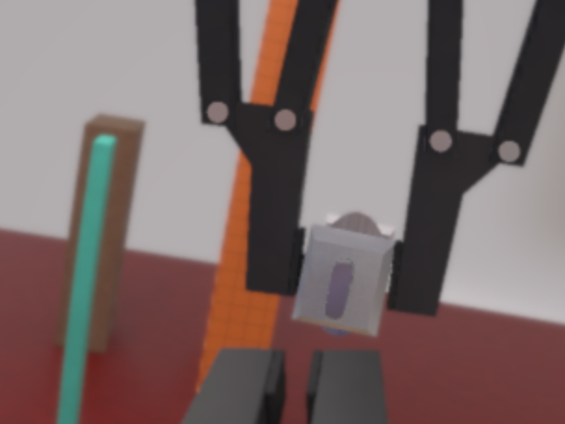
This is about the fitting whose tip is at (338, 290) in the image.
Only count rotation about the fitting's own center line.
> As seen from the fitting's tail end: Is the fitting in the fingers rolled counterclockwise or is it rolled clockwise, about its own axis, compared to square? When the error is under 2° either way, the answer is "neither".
counterclockwise
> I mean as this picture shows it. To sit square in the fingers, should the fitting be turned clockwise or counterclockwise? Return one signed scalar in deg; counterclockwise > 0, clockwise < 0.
4
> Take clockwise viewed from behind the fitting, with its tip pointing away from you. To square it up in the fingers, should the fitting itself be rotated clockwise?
yes
